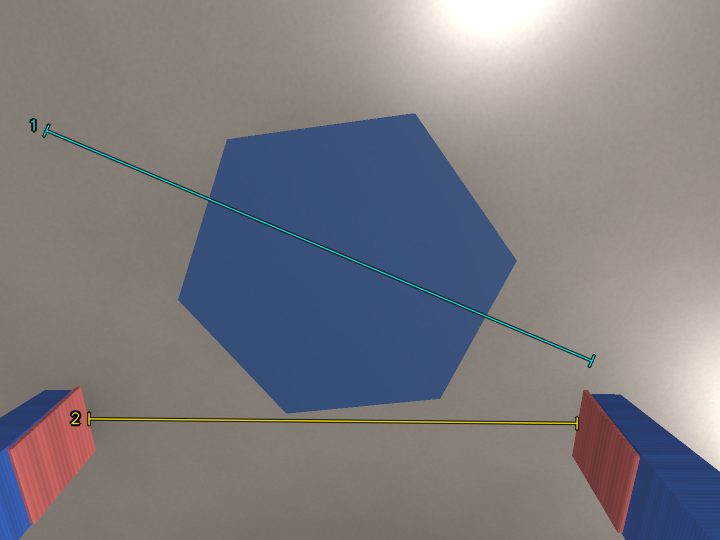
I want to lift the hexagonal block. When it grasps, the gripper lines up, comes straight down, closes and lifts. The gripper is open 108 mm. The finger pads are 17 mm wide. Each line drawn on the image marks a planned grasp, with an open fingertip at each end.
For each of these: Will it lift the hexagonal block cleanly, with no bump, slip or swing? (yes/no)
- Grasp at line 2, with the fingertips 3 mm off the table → no
